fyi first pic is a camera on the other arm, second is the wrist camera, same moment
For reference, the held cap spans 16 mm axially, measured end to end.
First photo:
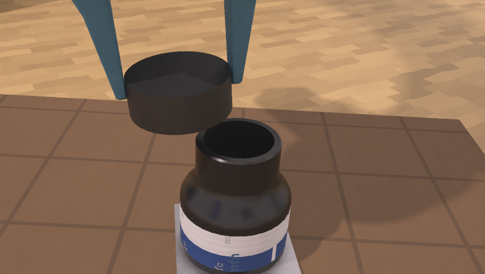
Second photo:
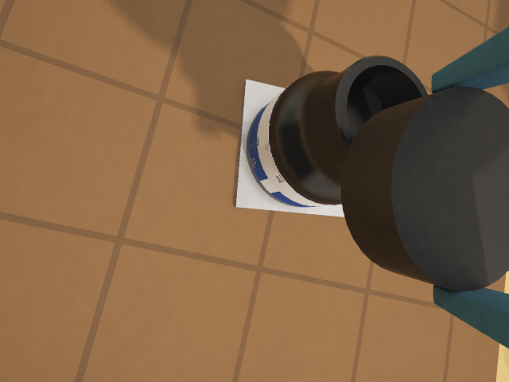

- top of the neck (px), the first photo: (239, 138)
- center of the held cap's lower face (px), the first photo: (181, 107)
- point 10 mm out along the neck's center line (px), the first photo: (240, 118)
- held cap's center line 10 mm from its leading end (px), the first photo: (179, 86)
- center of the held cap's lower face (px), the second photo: (411, 189)
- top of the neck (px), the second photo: (389, 114)
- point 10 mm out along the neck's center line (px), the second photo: (415, 104)
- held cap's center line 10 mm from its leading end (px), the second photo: (445, 188)
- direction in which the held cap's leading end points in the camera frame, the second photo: [-0.36, 0.00, 0.93]
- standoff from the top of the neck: 13 mm
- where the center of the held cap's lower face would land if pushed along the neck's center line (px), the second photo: (375, 193)
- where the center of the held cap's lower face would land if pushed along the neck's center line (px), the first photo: (182, 134)
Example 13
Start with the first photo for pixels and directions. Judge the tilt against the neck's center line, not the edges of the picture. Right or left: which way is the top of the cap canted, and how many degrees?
Left, 4.4 degrees
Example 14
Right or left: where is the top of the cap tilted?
left
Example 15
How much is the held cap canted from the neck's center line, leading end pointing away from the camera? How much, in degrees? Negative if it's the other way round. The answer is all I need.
1.1
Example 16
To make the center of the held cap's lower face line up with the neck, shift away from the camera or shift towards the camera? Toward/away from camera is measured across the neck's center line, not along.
towards
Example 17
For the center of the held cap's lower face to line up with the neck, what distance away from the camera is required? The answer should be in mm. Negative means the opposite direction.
-2
